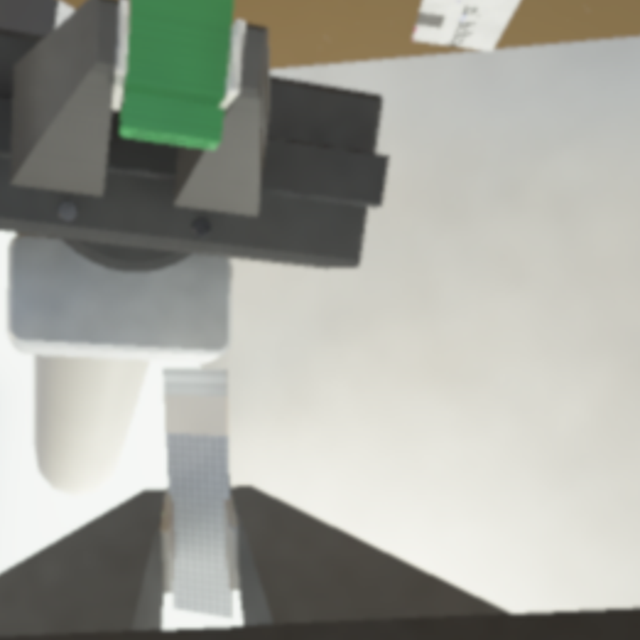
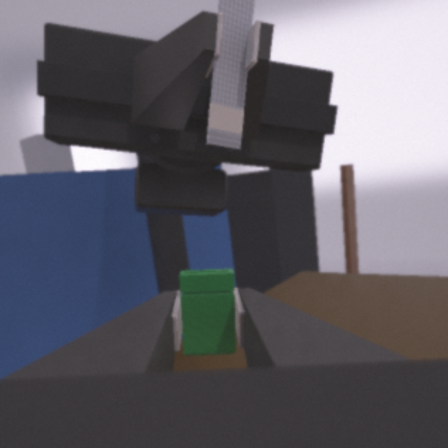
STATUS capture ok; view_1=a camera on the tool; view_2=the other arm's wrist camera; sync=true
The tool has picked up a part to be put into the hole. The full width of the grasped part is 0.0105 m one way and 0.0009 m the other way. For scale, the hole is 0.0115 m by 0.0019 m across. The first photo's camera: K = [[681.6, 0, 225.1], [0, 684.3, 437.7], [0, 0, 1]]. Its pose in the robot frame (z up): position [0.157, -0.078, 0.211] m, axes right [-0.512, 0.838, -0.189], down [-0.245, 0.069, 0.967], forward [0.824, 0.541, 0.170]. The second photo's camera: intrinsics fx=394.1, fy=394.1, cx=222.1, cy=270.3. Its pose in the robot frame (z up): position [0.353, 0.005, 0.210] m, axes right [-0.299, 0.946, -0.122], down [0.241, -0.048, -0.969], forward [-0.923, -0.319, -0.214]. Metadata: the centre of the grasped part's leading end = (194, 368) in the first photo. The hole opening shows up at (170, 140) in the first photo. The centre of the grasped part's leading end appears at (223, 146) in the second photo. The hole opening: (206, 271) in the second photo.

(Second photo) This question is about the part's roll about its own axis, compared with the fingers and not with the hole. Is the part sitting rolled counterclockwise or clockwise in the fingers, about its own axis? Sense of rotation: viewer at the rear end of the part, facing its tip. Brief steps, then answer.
Across its tip, its midline runs from (207, 143) to (239, 149)
Square in the fingers, that would run from (204, 144) to (242, 148)
So it's rolled about 24° counterclockwise
Answer: Counterclockwise
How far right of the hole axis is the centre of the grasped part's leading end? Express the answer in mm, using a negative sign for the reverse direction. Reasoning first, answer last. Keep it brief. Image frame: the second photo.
Tip at (223, 146), hole at (206, 271)
Gap along the axis ≈ 32.9 mm
Pushed straight in, it lands at (226, 266)
Its miss has a component of 20.3 px right
Scale that way ≈ 3.58 px/mm
Offset = 20.3 / 3.58 = 5.7 mm
Answer: +5.7
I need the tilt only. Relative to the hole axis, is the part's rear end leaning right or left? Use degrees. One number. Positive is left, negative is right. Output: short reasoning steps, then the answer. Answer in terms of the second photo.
Tip at (223, 146)
30 mm back along its center line: (235, 23)
If it were straight, that would be at (220, 22)
The difference has a component of 14.6 px right
At about 3.95 px/mm, that's 14.6 / 3.95 = 3.7 mm
Its rear end leans asin(3.7 / 30) = 7° that way, so its tip points left
Answer: -7
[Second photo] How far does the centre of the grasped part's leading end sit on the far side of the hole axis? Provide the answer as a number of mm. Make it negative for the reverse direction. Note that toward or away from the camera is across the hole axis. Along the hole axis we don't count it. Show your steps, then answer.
The second photo: tip at (223, 146), hole at (206, 271)
The first photo: tip at (194, 368), hole at (170, 140)
Let g be the gap along the axis, d the offset away from the second photo's camera, and s the offset to the right in the second photo
s ≈ 5.7 mm
In the second photo it looks 33.3 mm out along the axis: 0.98 g + 0.21 d - 0.01 s = 33.3
In the first photo it looks 31.1 mm out along the axis: 0.98 g - 0.2 d + 0.02 s = 31.1
Solving: g = 32.8 mm, d = 5.8 mm
Answer: +5.8
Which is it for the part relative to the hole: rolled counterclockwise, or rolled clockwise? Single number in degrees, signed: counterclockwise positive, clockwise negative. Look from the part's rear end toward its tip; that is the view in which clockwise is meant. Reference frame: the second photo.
+33
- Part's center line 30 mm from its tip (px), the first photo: (200, 555)
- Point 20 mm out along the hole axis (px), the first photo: (159, 278)
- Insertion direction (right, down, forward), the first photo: [0.10, -0.98, -0.19]
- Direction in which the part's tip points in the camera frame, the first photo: [-0.02, -0.98, -0.21]
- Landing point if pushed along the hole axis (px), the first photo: (215, 138)
